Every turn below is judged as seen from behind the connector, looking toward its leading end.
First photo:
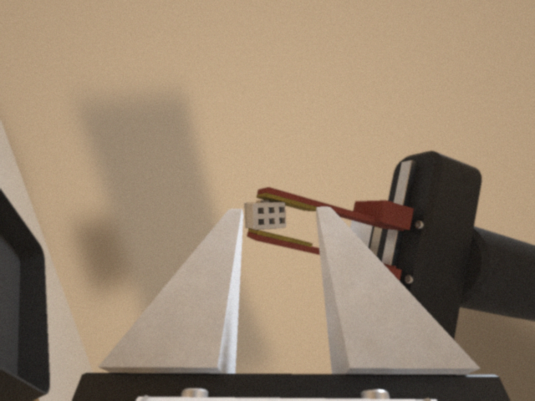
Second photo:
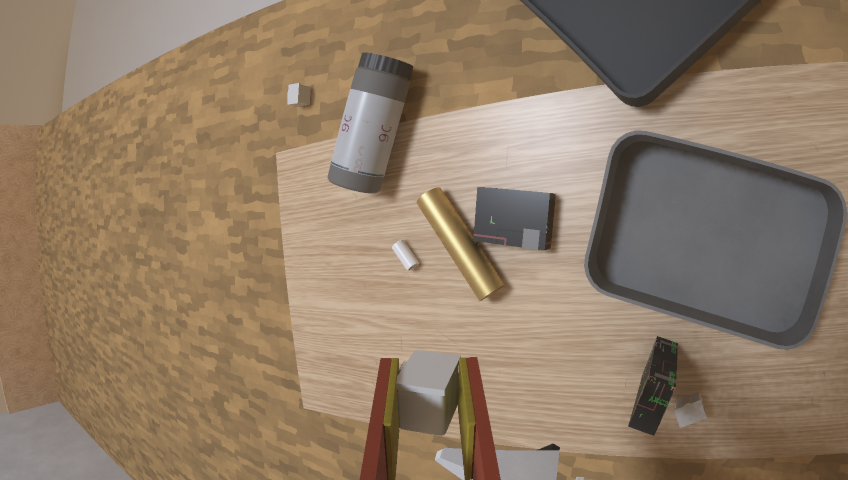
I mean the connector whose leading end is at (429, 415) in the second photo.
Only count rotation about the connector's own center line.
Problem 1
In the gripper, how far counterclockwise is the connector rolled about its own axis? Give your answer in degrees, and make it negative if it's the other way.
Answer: -17
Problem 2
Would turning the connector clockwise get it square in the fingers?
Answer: no
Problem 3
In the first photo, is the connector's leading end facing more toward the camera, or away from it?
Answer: toward
